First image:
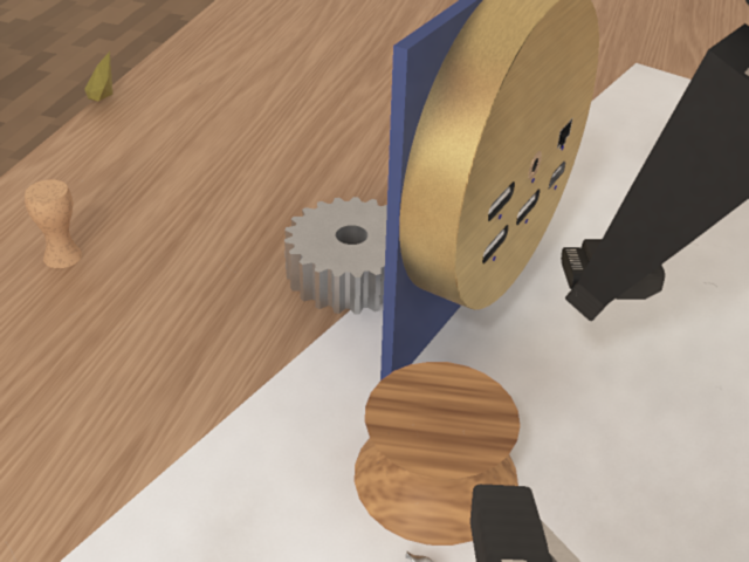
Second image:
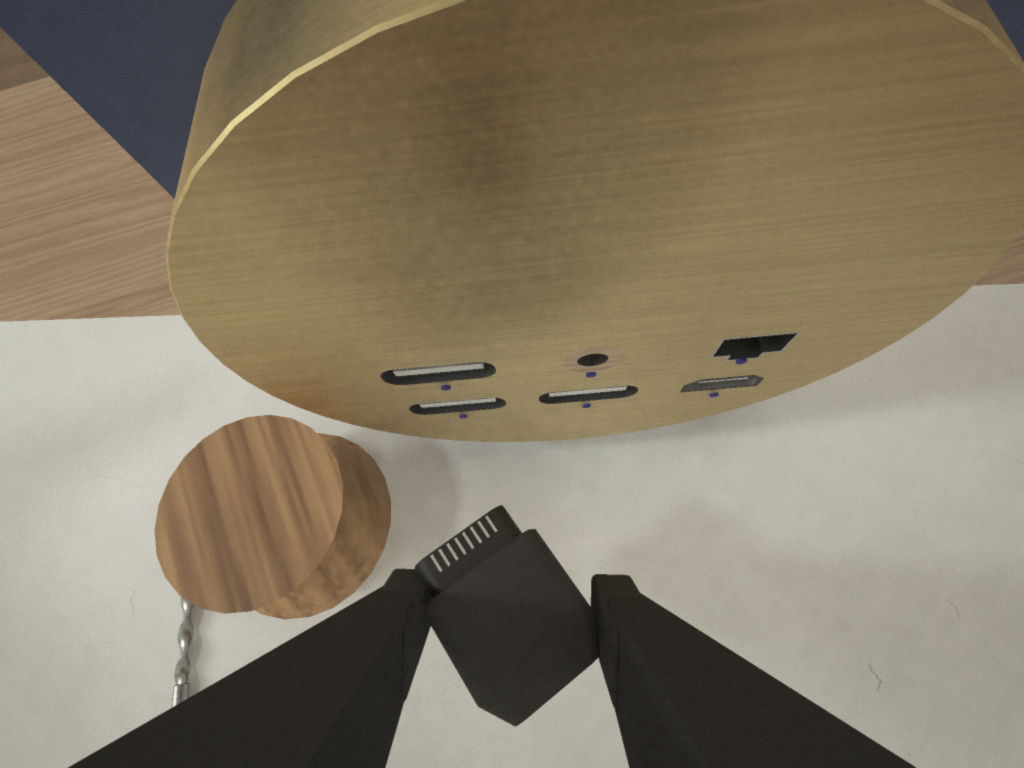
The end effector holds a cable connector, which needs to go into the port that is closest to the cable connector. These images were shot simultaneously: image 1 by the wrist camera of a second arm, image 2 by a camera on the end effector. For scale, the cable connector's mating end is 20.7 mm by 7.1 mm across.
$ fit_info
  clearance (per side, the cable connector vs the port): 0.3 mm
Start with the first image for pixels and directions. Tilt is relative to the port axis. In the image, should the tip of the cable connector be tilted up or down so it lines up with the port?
up
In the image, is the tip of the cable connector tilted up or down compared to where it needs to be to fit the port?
down
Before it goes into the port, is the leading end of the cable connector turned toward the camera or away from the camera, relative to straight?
toward
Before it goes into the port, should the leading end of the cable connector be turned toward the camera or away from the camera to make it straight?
away
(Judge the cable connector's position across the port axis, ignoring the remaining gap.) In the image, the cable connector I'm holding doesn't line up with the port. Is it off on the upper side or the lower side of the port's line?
upper
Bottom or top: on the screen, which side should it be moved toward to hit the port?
bottom
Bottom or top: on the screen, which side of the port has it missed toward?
top
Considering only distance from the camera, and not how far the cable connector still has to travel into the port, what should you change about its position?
Move it farther from the camera
